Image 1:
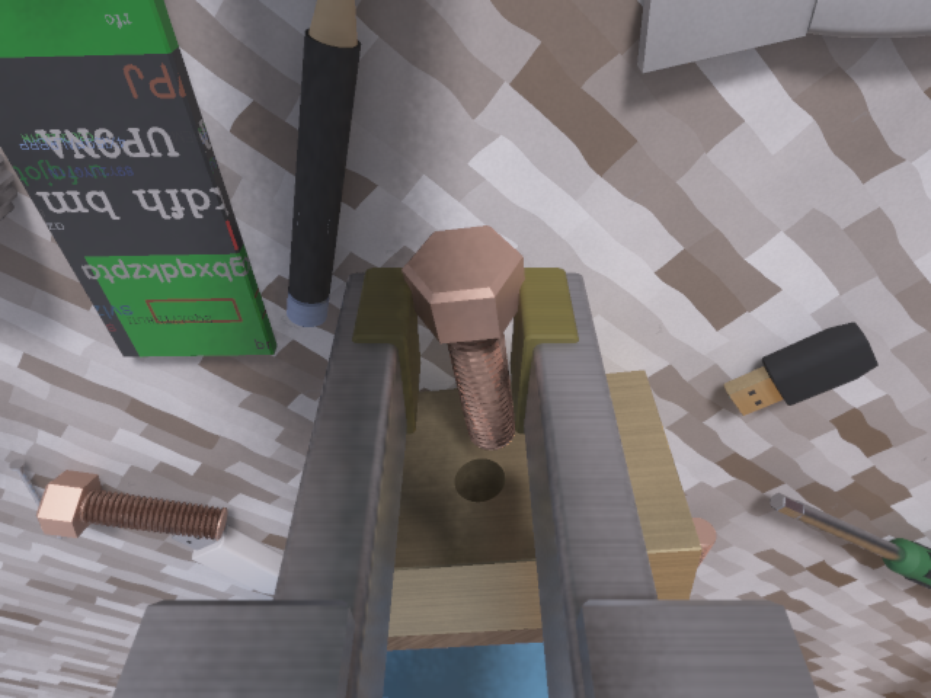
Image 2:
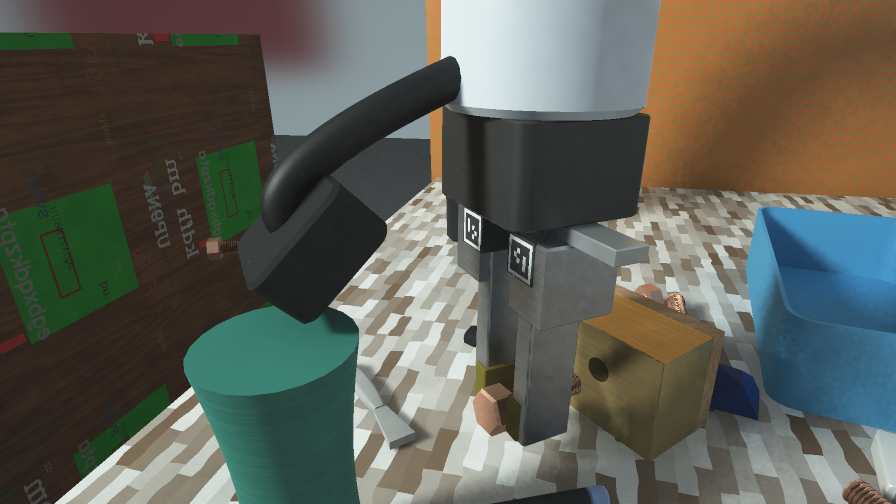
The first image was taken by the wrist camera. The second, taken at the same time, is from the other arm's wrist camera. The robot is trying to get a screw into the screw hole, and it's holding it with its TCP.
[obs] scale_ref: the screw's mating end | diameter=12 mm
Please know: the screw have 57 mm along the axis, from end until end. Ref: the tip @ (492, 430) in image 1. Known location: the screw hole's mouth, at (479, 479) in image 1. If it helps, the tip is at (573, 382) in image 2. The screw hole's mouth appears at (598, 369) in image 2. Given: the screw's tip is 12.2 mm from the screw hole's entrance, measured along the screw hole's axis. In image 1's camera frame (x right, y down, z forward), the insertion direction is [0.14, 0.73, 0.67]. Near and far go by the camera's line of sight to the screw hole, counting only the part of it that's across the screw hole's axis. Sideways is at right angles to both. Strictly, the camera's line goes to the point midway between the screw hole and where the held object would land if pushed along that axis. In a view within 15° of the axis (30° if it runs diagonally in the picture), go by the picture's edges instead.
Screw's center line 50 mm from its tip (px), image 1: (465, 284)
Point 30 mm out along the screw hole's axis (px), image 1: (462, 401)
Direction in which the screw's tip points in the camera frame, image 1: [0.13, 0.64, 0.76]
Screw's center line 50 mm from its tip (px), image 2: (496, 409)
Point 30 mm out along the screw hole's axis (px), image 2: (555, 390)
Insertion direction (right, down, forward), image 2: [0.83, -0.22, 0.51]
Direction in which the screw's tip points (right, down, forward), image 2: [0.84, -0.11, 0.54]
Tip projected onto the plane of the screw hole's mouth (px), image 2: (590, 374)
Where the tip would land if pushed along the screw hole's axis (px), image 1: (497, 460)
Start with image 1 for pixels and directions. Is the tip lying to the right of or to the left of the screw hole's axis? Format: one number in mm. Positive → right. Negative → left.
5.5
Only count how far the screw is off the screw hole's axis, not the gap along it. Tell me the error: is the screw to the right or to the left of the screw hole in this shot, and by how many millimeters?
To the right, 5.5 millimeters
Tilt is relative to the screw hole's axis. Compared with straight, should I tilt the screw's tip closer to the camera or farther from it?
Closer to the camera.
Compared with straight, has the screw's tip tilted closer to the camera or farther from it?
Farther from the camera.
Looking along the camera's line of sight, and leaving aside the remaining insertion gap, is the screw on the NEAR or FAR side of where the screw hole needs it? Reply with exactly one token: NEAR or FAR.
FAR
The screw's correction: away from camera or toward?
Toward the camera.
